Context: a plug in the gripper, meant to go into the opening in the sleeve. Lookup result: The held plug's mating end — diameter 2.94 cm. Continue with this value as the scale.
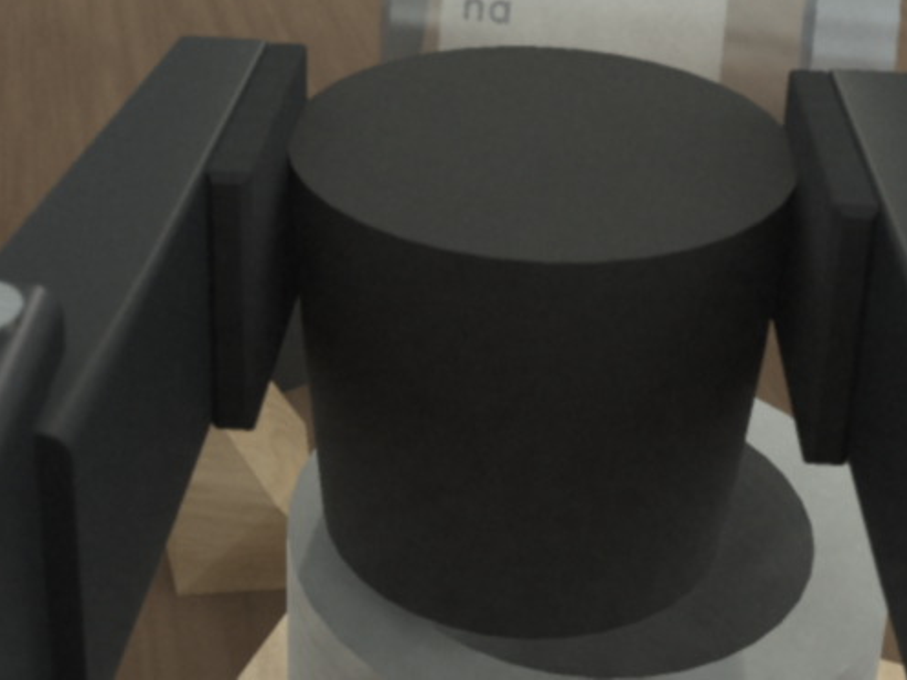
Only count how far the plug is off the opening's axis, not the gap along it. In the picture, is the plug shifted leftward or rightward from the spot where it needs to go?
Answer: It's shifted leftward.

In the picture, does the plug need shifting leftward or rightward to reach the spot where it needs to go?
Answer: It needs shifting rightward.
